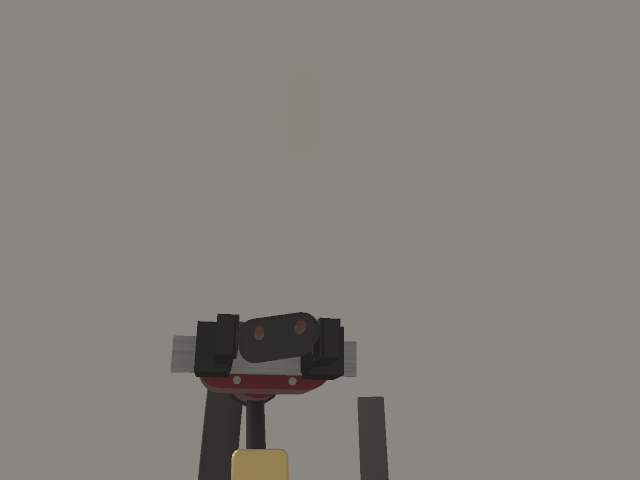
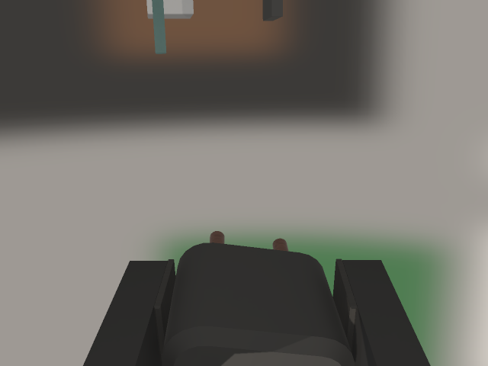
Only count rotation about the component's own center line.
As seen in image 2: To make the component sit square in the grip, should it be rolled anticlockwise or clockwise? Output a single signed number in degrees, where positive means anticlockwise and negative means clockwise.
9.8
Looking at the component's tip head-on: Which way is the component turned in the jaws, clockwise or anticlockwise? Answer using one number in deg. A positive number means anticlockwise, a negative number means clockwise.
9.8
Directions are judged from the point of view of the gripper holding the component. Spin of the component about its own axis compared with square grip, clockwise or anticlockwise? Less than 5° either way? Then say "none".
Clockwise
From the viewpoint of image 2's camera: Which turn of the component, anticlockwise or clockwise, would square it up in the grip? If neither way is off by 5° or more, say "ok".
Anticlockwise
